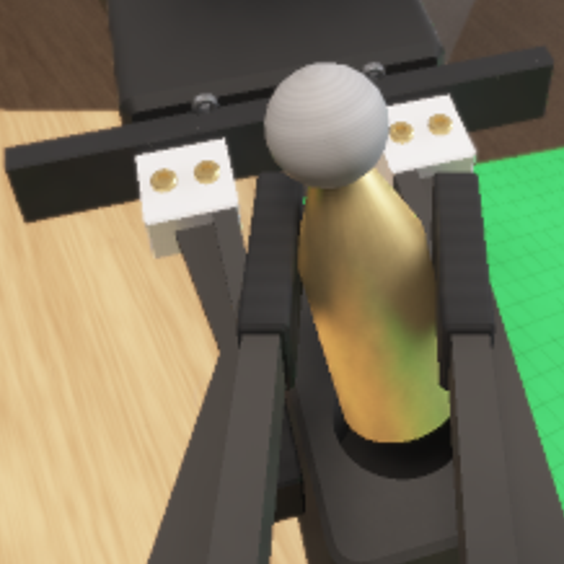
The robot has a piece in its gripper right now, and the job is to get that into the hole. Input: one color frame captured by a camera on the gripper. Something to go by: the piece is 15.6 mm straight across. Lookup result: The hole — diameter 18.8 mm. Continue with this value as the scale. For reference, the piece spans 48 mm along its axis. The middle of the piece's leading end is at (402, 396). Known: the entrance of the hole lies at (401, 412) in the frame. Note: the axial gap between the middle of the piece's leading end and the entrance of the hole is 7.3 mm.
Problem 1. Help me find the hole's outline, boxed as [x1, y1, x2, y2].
[332, 352, 470, 479]
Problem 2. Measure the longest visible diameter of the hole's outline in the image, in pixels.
138
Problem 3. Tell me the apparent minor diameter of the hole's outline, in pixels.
126
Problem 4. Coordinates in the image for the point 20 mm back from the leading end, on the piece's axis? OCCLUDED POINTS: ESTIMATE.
(368, 274)
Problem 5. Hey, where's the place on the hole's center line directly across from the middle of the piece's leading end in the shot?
(401, 380)
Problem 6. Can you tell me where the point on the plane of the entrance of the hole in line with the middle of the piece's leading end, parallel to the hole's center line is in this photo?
(401, 427)
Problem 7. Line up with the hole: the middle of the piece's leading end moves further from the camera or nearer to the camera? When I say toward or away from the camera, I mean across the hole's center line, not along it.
further
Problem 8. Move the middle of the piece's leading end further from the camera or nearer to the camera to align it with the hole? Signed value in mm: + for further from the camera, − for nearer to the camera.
2
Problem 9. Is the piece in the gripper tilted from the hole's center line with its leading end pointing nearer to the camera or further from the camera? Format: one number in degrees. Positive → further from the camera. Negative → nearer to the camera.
-12
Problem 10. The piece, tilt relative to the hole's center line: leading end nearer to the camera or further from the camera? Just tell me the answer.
nearer
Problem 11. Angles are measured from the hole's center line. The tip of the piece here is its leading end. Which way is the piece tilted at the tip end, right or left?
Right
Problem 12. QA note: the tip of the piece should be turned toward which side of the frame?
Left
